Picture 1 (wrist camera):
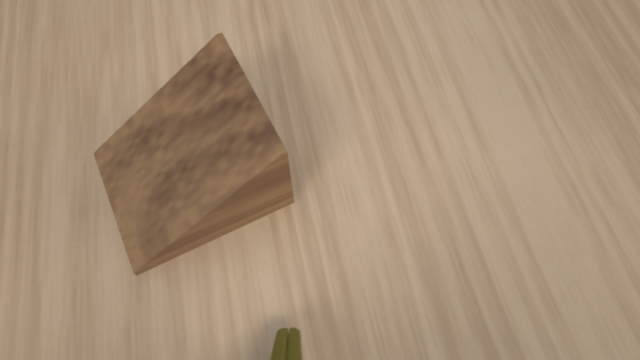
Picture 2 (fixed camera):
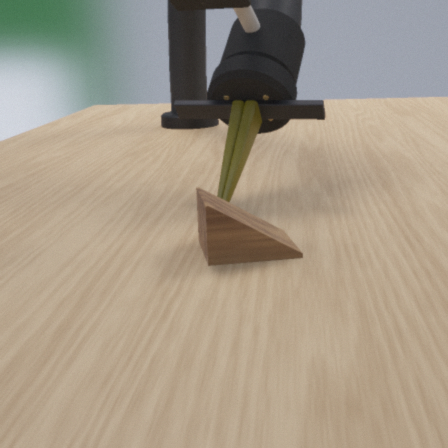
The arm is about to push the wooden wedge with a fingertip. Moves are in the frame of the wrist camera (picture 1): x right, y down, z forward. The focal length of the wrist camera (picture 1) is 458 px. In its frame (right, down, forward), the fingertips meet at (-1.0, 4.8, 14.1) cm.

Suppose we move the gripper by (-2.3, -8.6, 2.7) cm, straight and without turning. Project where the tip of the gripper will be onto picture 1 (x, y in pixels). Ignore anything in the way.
(230, 75)

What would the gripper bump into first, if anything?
The wooden wedge

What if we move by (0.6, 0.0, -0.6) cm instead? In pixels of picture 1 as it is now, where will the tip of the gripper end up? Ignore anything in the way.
(308, 340)
